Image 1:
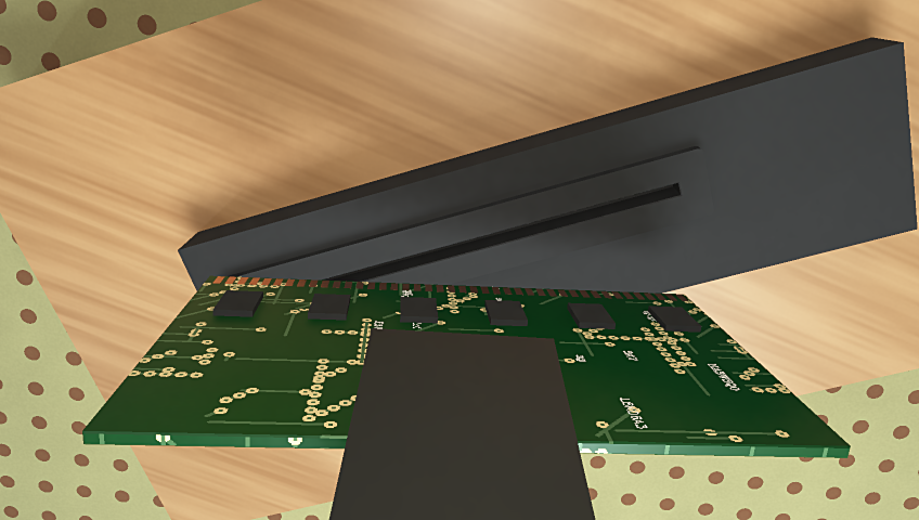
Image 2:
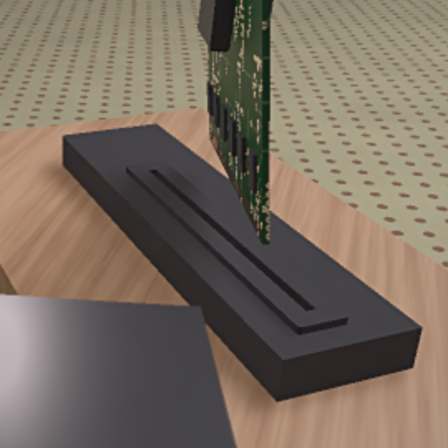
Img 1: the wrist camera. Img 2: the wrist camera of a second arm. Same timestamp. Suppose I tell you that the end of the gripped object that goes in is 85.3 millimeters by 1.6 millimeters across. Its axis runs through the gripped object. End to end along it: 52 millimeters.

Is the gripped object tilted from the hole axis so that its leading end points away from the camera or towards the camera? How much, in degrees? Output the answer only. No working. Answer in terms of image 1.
Away, 5.1°
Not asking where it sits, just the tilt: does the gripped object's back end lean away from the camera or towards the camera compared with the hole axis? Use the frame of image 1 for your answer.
Towards
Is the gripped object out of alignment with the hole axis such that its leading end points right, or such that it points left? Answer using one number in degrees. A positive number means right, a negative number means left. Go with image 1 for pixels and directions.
-5.6
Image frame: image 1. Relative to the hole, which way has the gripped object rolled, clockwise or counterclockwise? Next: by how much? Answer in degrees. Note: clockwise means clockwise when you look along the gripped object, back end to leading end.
Clockwise, 20.7°
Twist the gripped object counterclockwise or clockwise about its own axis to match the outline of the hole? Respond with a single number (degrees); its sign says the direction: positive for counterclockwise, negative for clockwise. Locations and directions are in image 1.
20.7
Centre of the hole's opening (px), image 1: [460, 248]
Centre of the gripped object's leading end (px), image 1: [453, 289]
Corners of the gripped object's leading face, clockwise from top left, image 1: [222, 275], [673, 293], [672, 301], [222, 284]
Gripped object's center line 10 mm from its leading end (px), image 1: [457, 309]
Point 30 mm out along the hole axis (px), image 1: [454, 316]
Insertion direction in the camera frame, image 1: [0.03, -0.37, 0.93]
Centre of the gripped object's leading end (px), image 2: [234, 182]
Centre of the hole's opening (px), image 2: [219, 228]
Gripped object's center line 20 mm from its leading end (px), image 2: [233, 107]
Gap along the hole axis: 14 mm
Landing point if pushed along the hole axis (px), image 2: [229, 229]
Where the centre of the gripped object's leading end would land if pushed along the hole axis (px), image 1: [456, 261]
